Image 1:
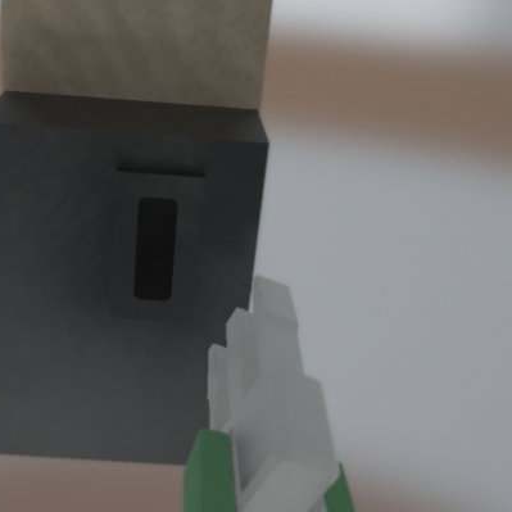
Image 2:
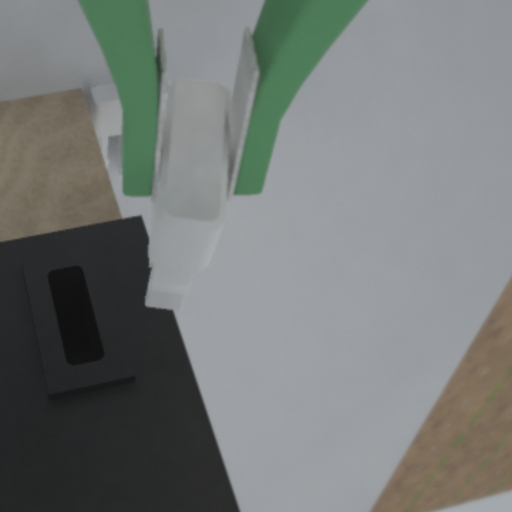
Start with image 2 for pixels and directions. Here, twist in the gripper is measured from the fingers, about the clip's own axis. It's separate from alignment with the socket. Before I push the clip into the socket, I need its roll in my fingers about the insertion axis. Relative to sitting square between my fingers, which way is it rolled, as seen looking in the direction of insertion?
Clockwise

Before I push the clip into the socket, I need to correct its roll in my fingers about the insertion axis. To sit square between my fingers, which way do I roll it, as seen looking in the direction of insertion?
Counterclockwise

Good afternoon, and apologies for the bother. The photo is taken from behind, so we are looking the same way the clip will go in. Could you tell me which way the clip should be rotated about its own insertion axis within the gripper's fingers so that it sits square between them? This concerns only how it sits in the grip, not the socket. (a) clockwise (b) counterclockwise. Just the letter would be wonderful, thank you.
b

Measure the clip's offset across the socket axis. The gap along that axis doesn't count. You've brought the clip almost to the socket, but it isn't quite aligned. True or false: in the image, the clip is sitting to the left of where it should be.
False

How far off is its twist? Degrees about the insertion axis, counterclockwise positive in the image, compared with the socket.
-20

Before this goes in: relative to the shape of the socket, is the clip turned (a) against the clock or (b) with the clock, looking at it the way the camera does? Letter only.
b

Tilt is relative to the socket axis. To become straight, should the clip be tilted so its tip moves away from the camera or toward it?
It should be tilted so its tip moves toward the camera.

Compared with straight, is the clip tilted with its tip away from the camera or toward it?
It's tilted with its tip away from the camera.

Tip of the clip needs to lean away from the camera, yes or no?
No

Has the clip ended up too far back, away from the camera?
Yes

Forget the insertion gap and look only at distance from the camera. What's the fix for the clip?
Move it toward the camera.

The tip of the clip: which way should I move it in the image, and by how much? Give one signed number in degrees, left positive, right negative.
-2°
